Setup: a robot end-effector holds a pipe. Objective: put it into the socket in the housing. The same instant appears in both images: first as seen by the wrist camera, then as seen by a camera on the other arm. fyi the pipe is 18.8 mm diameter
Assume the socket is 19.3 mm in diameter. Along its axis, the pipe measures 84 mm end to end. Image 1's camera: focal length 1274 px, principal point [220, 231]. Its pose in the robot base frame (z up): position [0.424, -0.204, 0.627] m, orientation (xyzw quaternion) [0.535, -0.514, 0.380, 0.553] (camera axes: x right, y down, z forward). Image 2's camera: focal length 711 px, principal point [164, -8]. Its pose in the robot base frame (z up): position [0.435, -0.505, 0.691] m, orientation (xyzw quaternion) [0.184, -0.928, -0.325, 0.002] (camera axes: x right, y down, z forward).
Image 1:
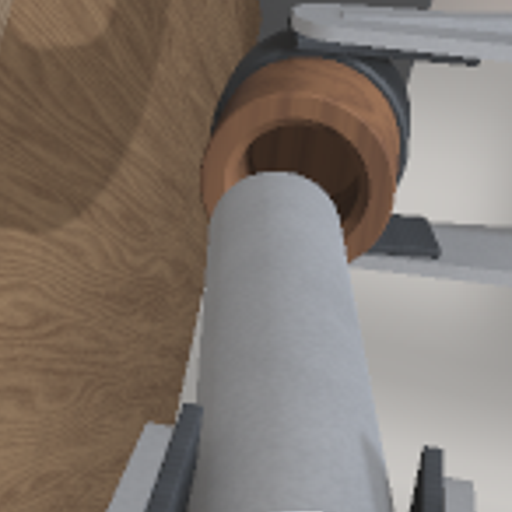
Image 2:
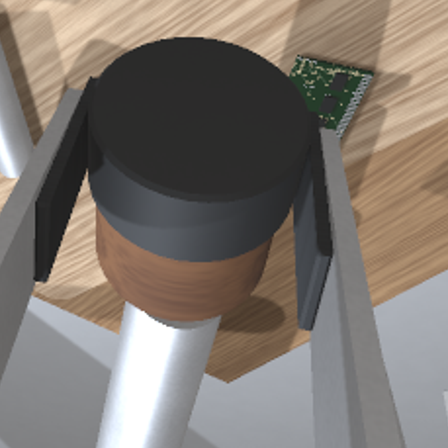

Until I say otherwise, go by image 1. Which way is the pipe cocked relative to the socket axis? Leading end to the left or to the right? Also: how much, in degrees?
7.1 degrees left

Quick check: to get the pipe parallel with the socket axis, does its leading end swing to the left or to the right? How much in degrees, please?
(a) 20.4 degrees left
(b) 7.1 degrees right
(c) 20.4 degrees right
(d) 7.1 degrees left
b

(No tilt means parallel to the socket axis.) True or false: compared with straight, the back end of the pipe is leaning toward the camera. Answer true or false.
true

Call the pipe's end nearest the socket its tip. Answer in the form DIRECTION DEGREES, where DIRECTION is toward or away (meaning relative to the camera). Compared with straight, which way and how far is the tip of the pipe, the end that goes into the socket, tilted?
away 4.9

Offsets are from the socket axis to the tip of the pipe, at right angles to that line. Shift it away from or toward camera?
Toward

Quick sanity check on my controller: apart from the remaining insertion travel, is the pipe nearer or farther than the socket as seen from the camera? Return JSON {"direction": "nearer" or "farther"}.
{"direction": "farther"}
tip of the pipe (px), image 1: [274, 233]
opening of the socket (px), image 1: [296, 187]
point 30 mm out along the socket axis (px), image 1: [272, 272]
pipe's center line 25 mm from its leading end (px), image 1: [278, 307]
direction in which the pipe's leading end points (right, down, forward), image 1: [0.02, -0.36, 0.93]
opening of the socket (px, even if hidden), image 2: [181, 240]
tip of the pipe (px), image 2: [178, 284]
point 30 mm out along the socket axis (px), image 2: [168, 327]
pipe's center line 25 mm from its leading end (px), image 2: [159, 363]
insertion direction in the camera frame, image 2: [0.07, -0.80, -0.60]
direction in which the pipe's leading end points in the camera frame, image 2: [0.16, -0.86, -0.49]
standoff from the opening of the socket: 16.2 mm
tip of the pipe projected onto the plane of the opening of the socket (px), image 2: [186, 234]
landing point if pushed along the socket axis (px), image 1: [287, 190]
